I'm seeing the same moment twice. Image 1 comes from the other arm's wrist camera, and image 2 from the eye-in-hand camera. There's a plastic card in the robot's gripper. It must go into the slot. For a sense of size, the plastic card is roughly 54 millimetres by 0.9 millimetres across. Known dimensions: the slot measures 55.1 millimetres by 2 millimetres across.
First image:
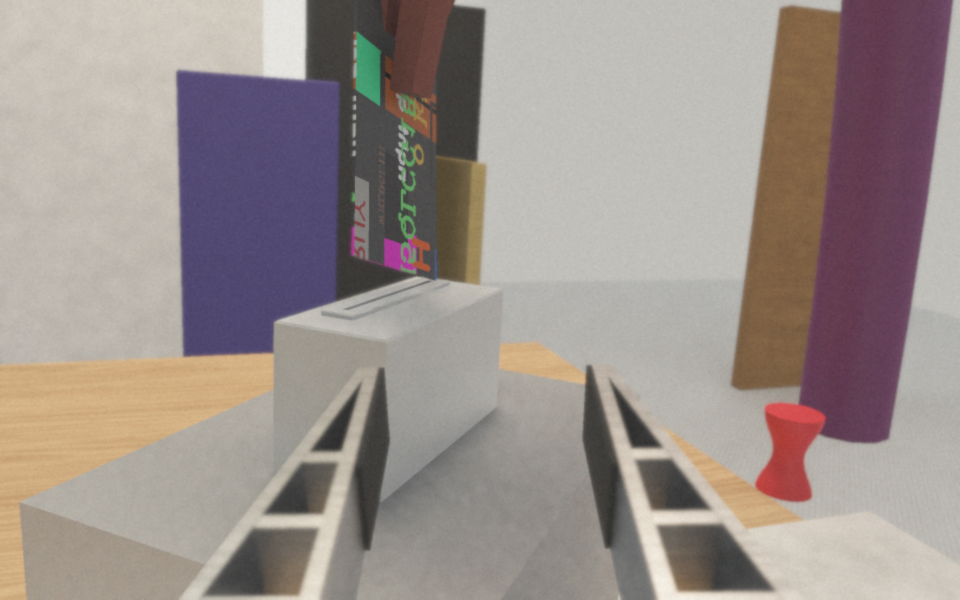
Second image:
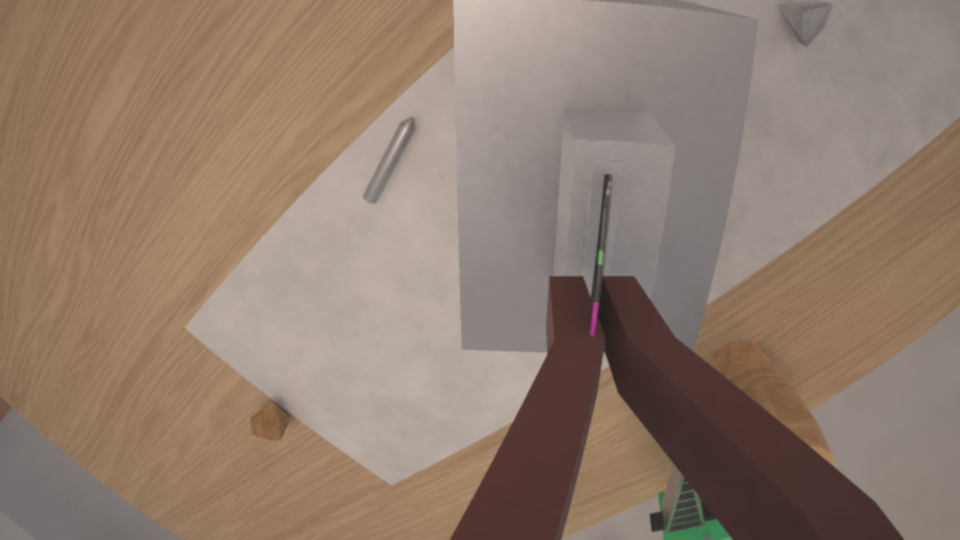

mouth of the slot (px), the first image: (392, 293)
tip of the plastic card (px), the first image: (398, 269)
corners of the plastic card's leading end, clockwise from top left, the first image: (354, 256), (356, 256), (434, 280), (432, 280)
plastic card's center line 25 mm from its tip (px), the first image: (398, 193)
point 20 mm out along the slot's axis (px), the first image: (394, 231)
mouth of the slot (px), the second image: (599, 245)
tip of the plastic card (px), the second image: (605, 251)
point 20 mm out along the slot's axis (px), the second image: (607, 274)
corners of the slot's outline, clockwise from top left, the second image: (604, 175), (609, 175), (594, 307), (589, 307)
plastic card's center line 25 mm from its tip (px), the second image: (602, 268)
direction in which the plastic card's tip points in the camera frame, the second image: [0.25, -0.24, 0.94]
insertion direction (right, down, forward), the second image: [0.06, -0.52, 0.85]
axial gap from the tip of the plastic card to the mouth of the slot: 7.7 mm
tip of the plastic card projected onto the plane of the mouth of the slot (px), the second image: (602, 241)
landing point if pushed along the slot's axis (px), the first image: (397, 293)
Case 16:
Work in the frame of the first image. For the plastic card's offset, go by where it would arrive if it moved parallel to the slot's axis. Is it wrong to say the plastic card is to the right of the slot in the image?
No
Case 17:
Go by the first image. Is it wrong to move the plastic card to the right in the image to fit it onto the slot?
Yes
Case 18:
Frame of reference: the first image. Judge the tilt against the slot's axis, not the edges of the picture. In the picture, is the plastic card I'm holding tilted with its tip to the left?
No
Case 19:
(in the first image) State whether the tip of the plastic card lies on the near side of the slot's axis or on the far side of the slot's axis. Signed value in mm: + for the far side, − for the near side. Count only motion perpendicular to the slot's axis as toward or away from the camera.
1.2
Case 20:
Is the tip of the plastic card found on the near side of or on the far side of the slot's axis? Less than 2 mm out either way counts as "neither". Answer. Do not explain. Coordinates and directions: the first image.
neither
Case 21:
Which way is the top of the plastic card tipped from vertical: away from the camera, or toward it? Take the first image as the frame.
away
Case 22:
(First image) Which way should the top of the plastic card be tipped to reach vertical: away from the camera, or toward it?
toward
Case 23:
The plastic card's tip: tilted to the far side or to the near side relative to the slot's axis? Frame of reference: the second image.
far side
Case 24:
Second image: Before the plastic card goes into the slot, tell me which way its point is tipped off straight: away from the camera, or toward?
Away
